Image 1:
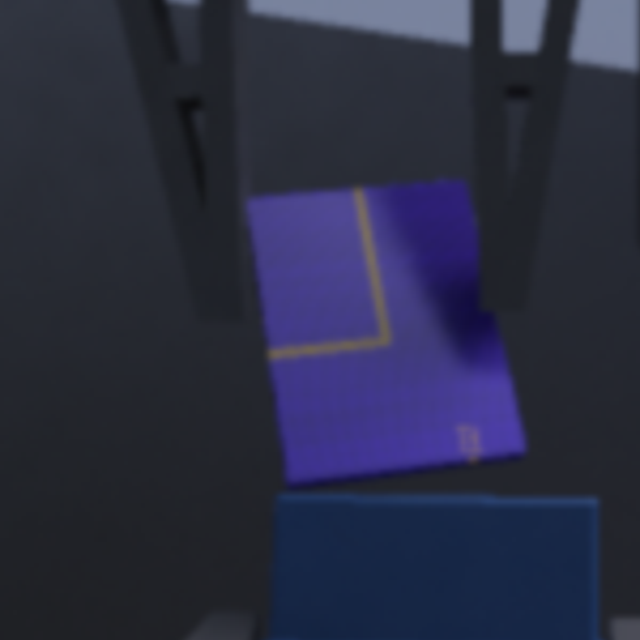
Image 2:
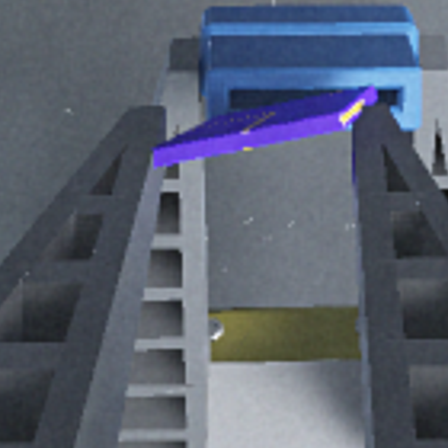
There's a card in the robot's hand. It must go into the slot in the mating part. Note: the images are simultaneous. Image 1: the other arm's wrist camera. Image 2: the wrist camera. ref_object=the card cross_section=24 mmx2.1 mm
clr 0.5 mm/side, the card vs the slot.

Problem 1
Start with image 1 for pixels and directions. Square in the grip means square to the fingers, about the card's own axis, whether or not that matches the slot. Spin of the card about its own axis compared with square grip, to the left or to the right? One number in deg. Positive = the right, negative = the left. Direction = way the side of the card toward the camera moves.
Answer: 12
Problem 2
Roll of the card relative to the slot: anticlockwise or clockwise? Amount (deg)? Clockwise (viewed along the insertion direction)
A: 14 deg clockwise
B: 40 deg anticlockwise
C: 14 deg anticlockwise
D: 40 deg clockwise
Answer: C
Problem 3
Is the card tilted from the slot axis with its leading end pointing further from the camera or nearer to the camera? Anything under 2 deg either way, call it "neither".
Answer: nearer
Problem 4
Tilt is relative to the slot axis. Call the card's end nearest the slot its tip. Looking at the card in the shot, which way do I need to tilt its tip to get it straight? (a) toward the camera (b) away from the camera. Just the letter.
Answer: b
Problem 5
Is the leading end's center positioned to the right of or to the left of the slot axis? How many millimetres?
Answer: left, 3 mm
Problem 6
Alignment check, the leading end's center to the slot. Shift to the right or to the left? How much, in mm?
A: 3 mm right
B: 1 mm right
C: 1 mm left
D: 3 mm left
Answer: A
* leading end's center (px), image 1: (408, 471)
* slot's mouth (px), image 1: (438, 497)
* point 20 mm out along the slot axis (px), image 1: (442, 296)
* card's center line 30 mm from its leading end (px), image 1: (359, 209)
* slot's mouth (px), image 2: (314, 100)
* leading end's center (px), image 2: (294, 108)
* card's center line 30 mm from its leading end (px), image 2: (249, 137)
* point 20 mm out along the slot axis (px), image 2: (322, 165)
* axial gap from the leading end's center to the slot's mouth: 2 mm
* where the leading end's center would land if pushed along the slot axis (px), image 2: (293, 100)
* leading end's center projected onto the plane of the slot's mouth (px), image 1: (408, 496)
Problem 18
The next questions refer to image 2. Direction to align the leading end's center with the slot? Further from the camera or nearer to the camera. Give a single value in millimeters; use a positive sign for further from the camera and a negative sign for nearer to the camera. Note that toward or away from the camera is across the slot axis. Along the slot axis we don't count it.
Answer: 0
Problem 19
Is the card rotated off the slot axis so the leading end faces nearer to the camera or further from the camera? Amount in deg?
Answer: further, 19 deg
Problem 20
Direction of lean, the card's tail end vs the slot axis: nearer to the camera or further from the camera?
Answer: nearer
